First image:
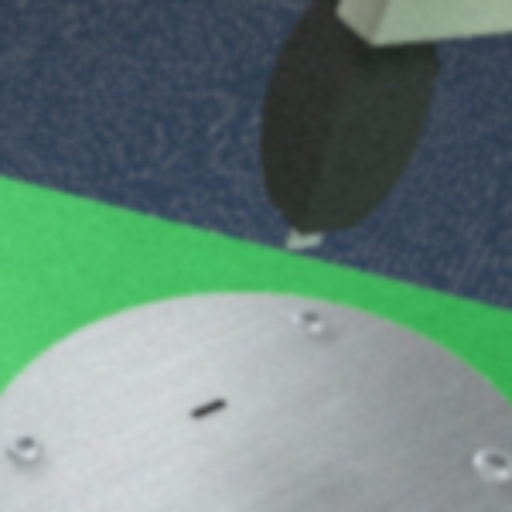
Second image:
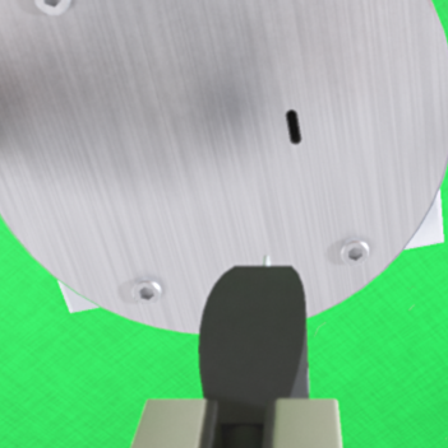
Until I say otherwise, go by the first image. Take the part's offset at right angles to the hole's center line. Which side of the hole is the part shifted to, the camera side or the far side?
The camera side, 1.1 mm.

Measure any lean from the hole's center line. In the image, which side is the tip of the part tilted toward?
Left

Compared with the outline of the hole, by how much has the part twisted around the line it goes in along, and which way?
Clockwise, 7°.

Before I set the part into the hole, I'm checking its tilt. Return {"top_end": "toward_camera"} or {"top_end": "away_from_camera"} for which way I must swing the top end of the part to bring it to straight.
{"top_end": "away_from_camera"}

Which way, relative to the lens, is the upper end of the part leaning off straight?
Toward the lens

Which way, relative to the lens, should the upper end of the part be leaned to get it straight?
Away from the lens

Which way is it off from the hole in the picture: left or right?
Right

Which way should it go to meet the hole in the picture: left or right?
Left
